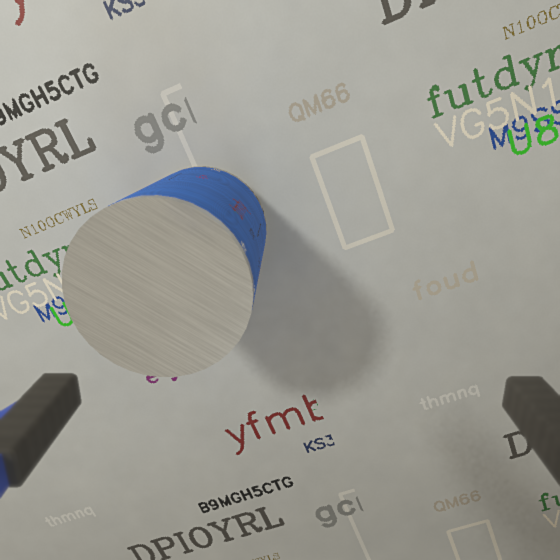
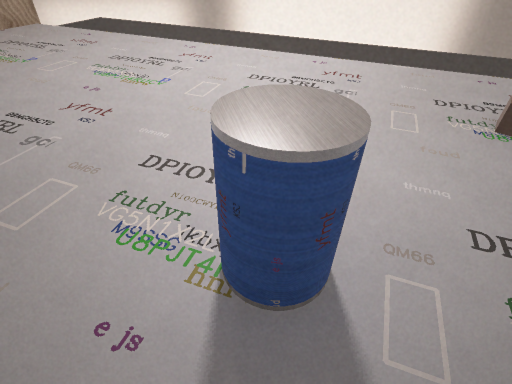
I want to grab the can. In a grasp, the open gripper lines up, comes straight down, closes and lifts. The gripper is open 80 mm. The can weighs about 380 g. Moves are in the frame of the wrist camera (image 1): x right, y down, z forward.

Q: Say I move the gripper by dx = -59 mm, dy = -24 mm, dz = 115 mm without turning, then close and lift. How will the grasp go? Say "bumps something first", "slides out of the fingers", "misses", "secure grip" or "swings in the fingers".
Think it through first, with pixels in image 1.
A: Open fingertips: (55, 272) and (240, 273)
Their height above the table: 87 mm
Way in: a finger hits the can at (250, 285).
Answer: bumps something first

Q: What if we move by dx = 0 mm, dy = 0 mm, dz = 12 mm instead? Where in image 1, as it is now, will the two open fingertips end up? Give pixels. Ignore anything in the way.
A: (104, 375) and (475, 377)

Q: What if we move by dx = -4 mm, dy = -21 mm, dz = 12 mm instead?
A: (84, 277) and (456, 278)

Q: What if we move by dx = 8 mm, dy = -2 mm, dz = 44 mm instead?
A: (172, 346) and (457, 347)

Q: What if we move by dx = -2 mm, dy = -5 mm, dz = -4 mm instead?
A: (60, 366) and (503, 369)
